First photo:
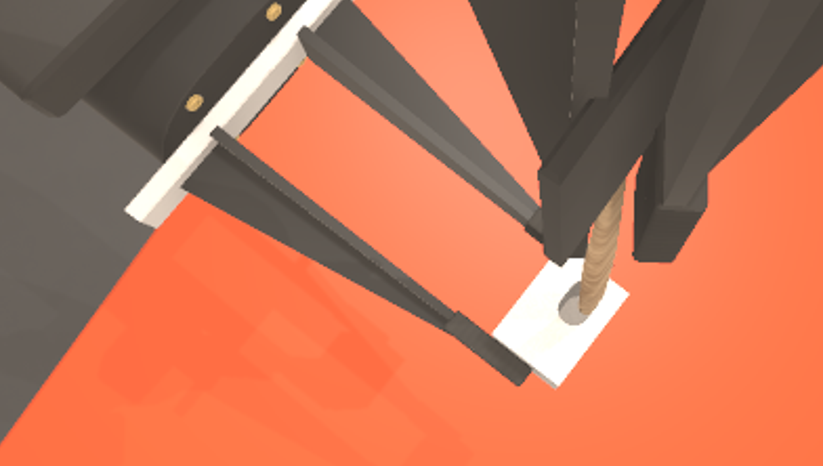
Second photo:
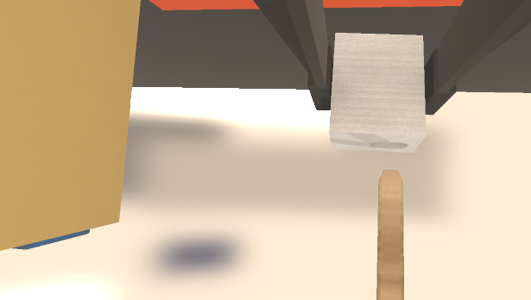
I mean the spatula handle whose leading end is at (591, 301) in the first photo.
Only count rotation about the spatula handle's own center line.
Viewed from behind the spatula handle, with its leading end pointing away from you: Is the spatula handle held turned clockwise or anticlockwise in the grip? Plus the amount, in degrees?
clockwise, 32 degrees
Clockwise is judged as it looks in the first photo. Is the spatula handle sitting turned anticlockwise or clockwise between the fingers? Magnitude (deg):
clockwise, 32 degrees
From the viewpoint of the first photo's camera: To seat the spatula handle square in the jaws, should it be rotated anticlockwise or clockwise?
anticlockwise
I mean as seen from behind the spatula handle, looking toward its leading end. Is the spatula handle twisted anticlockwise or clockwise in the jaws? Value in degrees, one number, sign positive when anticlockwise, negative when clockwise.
-32
